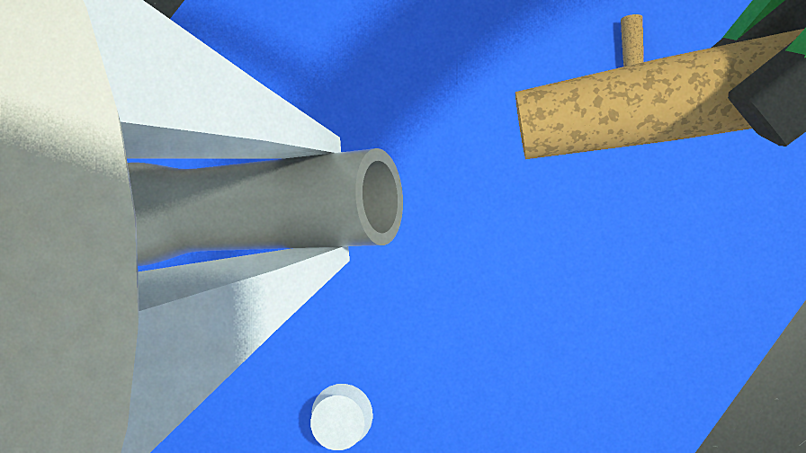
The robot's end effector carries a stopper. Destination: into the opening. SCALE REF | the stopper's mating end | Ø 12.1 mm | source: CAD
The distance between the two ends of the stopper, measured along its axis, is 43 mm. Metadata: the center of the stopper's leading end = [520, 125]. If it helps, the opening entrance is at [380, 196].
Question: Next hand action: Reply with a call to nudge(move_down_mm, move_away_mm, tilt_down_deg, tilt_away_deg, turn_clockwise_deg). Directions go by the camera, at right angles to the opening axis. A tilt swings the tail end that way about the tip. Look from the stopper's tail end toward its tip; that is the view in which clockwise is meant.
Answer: nudge(9.5, 4.1, 4, -18, 0)
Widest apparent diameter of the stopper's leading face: 68 px
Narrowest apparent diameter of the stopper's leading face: 3 px
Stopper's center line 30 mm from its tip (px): [729, 88]
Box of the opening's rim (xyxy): [362, 160, 397, 233]
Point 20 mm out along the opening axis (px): [487, 189]

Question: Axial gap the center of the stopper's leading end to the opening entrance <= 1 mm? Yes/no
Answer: No
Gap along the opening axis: 27.5 mm
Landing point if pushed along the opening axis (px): [364, 143]
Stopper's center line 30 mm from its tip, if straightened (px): [743, 99]
